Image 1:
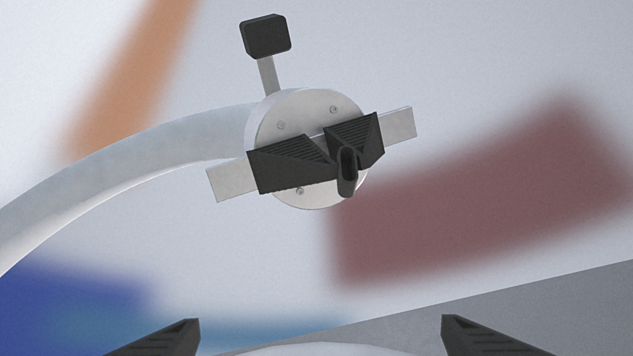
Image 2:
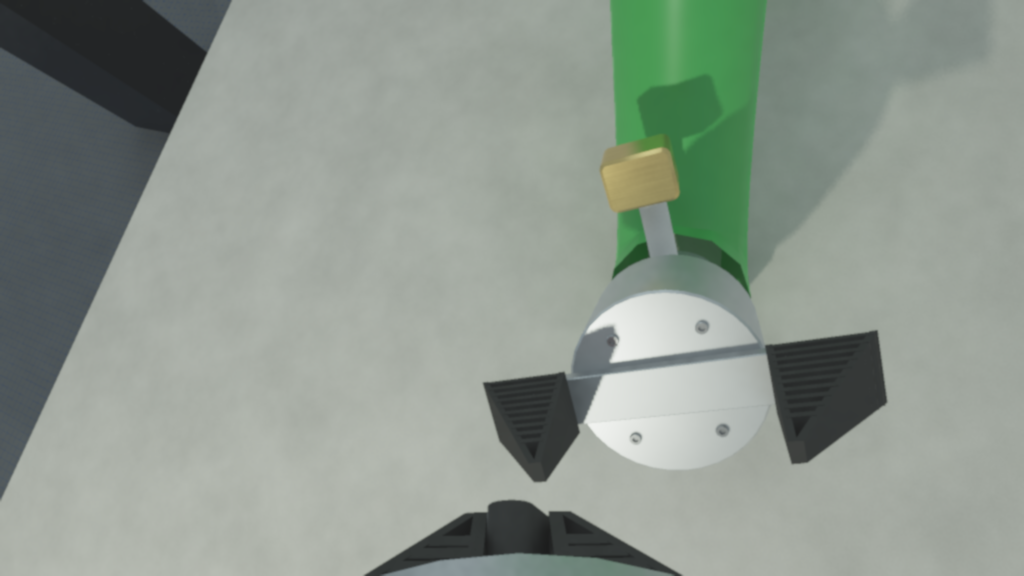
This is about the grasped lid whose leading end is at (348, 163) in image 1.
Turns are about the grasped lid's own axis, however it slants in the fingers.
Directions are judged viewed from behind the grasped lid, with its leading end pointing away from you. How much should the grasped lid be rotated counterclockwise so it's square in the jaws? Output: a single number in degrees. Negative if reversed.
-19
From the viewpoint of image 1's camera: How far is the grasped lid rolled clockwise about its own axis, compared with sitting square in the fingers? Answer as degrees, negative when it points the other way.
19
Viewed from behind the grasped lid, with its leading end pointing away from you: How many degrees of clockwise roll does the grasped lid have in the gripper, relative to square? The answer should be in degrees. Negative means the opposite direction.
-19
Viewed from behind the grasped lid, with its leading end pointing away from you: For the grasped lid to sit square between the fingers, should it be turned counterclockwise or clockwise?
Clockwise
